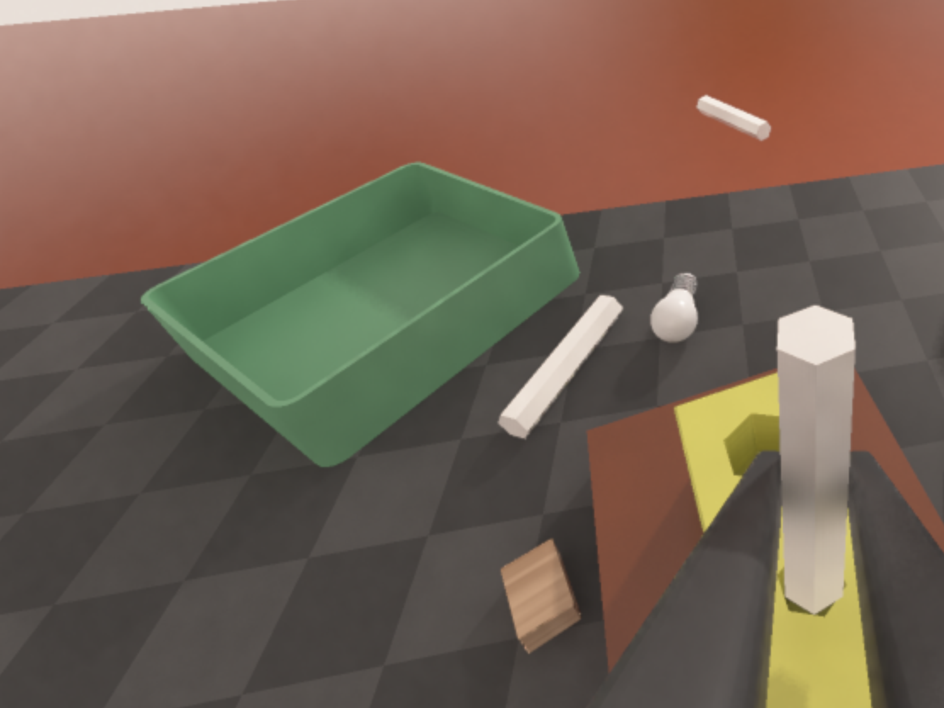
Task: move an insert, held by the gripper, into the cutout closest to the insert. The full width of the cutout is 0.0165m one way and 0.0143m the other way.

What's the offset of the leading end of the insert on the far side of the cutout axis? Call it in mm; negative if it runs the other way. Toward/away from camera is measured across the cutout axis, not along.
-4.7
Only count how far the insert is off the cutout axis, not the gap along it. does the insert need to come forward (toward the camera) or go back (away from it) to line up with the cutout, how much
back, 4.7 mm
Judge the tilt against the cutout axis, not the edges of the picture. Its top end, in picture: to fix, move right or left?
left
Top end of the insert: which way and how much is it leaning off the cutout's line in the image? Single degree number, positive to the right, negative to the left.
3.2°
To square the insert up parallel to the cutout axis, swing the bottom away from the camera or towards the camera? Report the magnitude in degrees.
Away, 4.2°
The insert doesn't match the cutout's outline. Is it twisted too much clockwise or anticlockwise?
clockwise
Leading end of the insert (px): (813, 579)
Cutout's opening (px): (811, 580)
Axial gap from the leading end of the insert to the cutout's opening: 10.6 mm
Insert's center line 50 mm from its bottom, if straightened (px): (801, 438)
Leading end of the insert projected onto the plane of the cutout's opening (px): (815, 601)
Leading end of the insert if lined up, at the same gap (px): (809, 557)
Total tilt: 5.3°
